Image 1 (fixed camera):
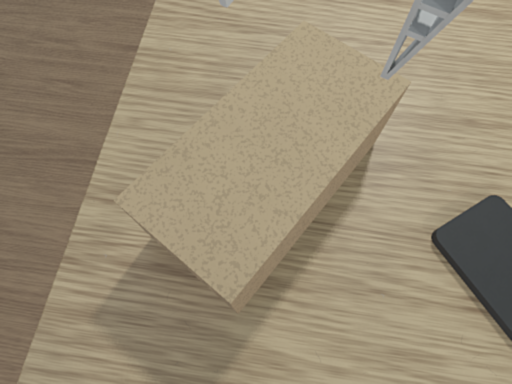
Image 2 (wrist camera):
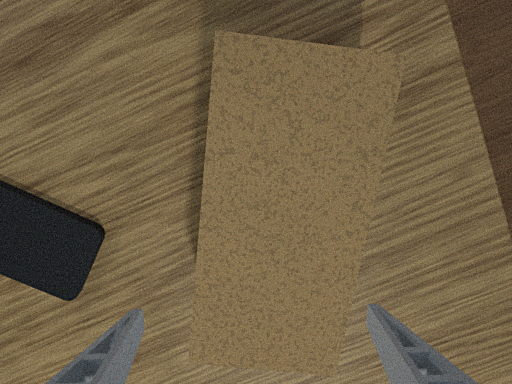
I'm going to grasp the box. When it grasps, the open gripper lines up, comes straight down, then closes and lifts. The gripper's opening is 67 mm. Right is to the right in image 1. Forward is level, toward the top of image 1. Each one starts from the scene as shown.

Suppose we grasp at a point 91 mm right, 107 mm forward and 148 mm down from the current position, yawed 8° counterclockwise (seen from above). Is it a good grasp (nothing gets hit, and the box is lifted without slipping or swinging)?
No

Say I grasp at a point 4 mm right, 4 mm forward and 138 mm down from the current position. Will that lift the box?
No.
